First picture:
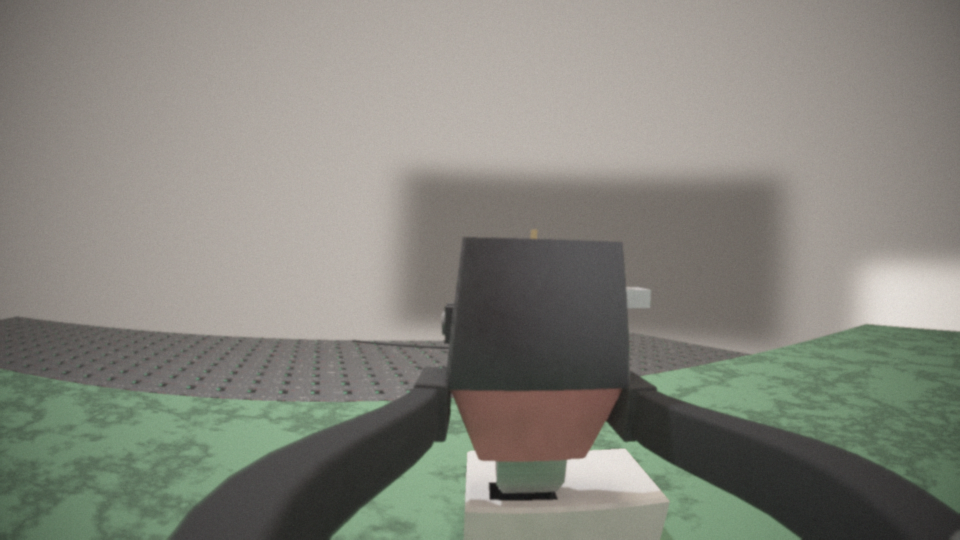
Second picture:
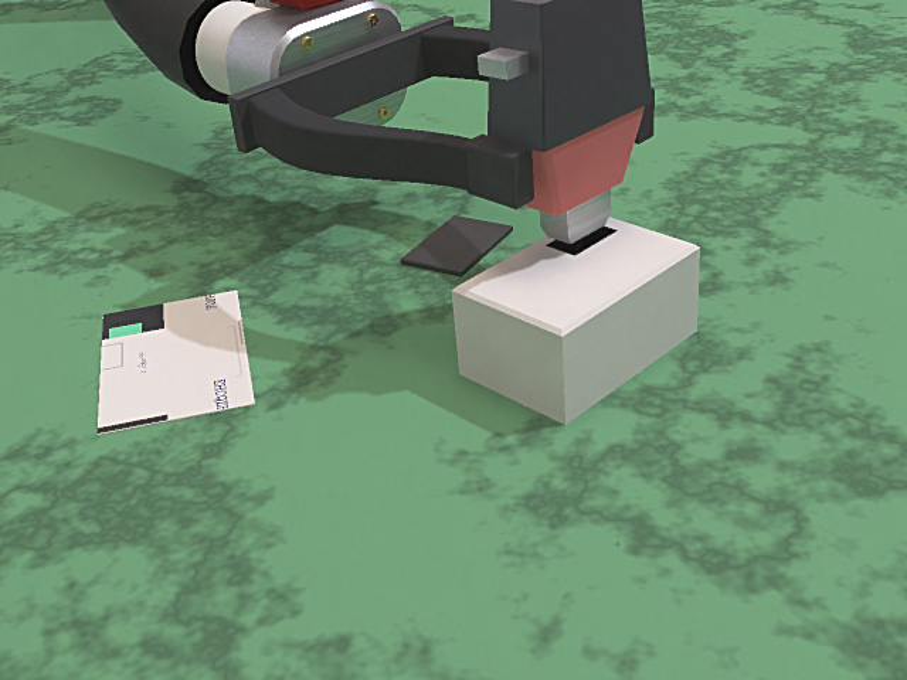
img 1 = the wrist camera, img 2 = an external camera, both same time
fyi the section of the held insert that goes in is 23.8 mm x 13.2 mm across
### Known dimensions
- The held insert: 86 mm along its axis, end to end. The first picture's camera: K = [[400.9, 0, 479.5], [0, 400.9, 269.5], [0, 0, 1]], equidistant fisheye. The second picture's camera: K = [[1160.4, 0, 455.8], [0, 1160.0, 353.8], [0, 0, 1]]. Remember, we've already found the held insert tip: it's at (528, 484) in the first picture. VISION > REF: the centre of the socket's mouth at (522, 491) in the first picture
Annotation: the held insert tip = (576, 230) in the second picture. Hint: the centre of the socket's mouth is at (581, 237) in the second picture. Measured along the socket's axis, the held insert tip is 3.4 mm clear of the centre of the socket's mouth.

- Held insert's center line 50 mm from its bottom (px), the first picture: (536, 352)
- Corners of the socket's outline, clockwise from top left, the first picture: (488, 481), (551, 481), (558, 500), (489, 500)
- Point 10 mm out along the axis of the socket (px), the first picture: (524, 467)
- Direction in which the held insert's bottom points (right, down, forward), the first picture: [-0.02, 1.00, 0.03]
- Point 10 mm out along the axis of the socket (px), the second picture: (581, 212)
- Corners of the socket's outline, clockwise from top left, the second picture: (544, 245), (588, 220), (618, 230), (574, 256)
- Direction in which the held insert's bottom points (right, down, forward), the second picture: [0.09, 0.86, 0.50]
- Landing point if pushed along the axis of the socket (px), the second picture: (576, 239)
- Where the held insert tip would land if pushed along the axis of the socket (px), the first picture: (527, 492)

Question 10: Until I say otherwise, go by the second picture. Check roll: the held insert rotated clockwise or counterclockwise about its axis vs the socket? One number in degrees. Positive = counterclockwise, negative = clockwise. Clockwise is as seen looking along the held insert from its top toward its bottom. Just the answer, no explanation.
0

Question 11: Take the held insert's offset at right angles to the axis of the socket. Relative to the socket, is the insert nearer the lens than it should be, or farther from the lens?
Nearer

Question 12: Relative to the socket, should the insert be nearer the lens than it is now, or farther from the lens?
Farther

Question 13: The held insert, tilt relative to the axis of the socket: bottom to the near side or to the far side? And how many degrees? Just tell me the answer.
Near side, 2°

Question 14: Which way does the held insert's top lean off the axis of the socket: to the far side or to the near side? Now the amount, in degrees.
Far side, 2°

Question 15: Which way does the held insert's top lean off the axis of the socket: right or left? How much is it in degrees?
Left, 1°

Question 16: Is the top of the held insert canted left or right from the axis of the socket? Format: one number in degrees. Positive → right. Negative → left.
-1

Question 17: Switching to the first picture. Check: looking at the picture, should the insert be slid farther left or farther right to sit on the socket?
Farther left

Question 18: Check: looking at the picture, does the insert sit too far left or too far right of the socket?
Too far right

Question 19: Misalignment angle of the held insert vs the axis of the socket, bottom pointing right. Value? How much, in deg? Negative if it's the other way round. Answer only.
1
